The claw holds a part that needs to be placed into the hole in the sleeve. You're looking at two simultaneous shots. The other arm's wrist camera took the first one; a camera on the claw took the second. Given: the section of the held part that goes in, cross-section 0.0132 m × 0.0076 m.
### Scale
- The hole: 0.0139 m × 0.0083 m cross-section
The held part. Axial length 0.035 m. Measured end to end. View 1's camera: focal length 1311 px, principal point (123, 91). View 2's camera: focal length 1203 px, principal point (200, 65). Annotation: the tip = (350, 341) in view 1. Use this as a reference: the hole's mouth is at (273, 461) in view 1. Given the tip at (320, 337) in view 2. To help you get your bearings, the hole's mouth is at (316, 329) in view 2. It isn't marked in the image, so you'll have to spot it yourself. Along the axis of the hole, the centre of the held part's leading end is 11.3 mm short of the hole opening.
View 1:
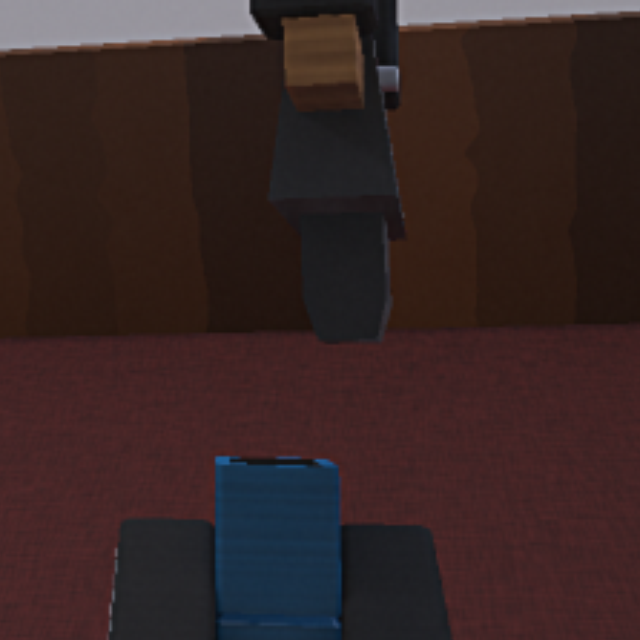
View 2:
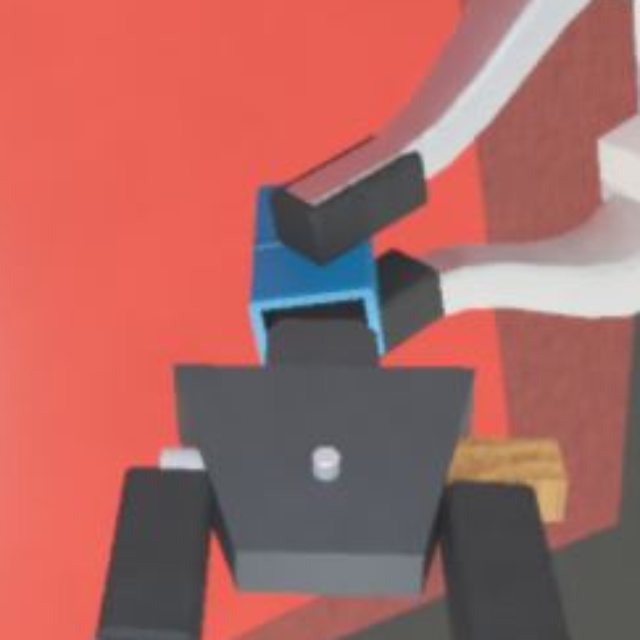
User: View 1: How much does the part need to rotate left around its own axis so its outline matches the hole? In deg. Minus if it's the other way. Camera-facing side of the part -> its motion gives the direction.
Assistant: -9.0
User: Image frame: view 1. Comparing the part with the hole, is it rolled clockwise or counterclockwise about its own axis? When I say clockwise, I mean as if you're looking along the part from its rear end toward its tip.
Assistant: Clockwise
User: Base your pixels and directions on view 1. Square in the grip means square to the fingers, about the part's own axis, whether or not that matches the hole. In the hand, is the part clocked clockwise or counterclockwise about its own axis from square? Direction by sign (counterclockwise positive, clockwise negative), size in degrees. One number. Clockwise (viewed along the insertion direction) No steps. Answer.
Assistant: 1.8
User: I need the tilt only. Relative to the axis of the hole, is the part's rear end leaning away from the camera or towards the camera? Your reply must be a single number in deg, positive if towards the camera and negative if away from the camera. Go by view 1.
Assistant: 0.2
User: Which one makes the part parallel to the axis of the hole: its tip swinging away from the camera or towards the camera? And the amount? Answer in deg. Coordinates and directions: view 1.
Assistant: Towards, 0.2°
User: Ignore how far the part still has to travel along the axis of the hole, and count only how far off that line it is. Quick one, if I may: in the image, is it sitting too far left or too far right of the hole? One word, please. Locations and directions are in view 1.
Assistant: right
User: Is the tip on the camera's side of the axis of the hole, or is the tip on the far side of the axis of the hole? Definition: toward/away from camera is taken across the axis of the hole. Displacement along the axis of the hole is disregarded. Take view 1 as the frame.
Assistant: Camera's side
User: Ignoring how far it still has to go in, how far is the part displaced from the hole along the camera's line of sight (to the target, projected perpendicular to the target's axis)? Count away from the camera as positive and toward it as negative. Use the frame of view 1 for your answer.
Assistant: -1.0 mm
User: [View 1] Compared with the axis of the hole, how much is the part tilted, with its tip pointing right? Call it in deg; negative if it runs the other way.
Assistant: 1.3
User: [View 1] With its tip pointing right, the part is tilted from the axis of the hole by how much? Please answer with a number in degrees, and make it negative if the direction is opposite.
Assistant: 1.3
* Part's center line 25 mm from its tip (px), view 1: (339, 87)
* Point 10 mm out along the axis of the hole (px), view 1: (273, 354)
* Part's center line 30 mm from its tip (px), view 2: (327, 531)
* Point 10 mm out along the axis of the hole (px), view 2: (317, 378)
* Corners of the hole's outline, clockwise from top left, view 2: (260, 309), (364, 297), (373, 347), (271, 359)
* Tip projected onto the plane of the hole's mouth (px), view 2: (319, 282)
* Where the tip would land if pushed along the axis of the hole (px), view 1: (353, 464)
